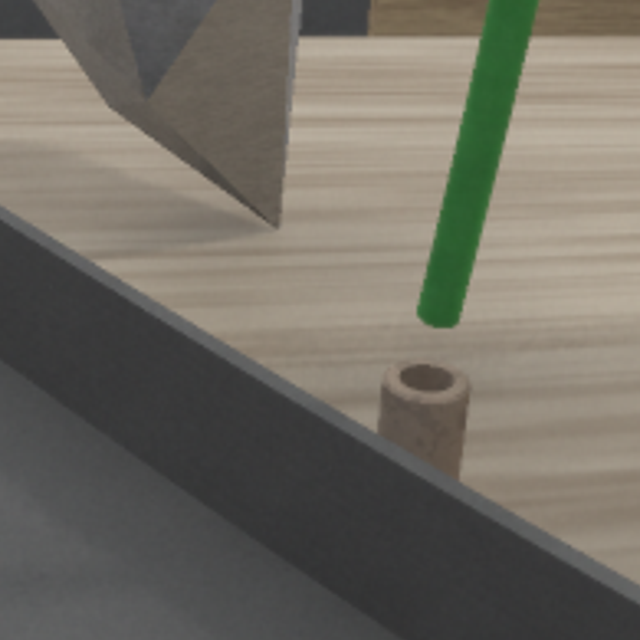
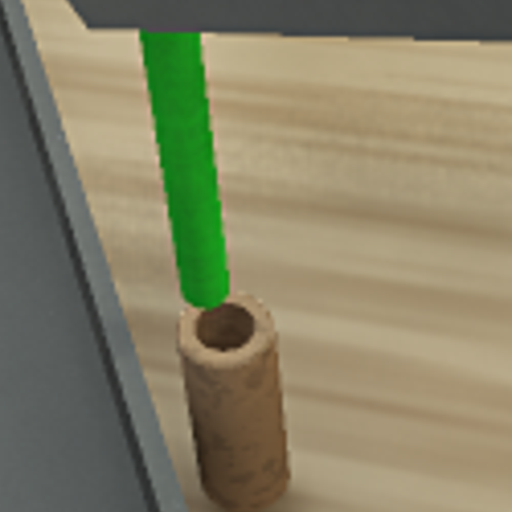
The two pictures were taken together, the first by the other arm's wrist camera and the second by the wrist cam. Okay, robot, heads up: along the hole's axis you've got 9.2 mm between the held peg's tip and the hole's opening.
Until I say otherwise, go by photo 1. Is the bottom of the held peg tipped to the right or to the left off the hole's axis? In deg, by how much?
Left, 6.3°
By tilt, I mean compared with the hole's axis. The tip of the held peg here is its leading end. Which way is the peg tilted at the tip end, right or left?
Left
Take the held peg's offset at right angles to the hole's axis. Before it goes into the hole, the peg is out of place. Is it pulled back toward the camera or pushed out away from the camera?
Pulled back
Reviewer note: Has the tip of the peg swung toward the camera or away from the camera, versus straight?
The tip has swung 7.4° away from the camera.
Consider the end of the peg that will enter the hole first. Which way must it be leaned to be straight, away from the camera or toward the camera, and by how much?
Toward the camera, 7.4°
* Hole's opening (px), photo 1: [426, 378]
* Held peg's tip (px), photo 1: [438, 315]
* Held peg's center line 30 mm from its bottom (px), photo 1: [498, 67]
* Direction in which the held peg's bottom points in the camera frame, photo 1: [-0.16, 0.87, 0.46]
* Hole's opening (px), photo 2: [224, 327]
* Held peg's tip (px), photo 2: [205, 287]
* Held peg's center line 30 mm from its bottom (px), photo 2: [179, 106]
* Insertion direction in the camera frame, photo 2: [0.22, 0.66, 0.71]
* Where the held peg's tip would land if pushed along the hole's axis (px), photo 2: [213, 346]
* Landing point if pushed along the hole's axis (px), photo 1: [429, 390]
